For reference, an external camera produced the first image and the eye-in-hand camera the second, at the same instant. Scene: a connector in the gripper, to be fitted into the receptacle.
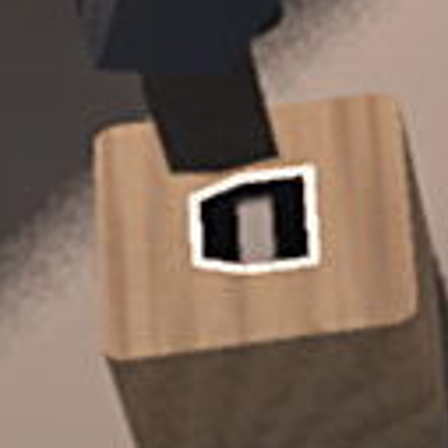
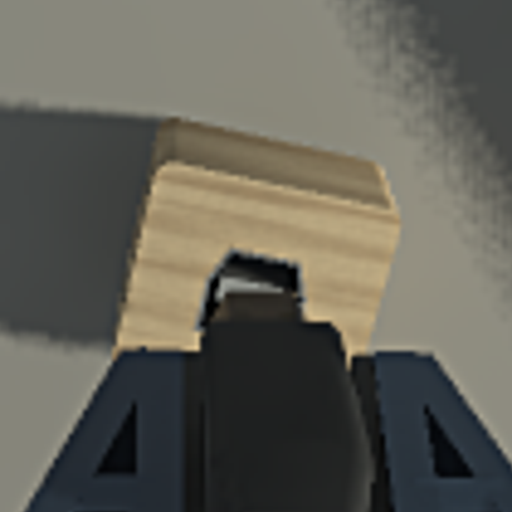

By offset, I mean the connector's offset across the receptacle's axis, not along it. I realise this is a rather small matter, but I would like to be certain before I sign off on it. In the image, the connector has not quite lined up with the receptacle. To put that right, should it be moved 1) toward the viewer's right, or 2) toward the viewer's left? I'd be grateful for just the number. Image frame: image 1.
1
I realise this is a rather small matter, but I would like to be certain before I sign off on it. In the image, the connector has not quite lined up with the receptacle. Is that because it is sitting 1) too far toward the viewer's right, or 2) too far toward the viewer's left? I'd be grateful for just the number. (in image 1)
2
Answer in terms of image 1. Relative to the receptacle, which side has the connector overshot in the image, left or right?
Left
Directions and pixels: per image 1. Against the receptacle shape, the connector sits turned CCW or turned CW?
CCW
